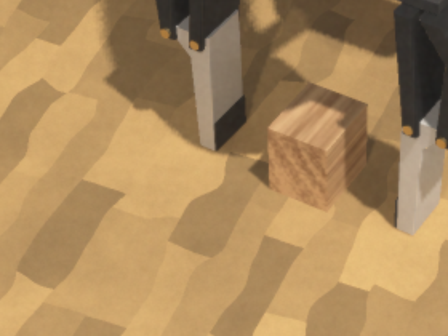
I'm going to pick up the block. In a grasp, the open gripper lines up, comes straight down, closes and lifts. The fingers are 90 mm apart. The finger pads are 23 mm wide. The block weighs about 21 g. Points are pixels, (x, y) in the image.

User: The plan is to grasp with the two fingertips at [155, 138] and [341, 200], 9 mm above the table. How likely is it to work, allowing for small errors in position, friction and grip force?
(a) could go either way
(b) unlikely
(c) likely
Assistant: a
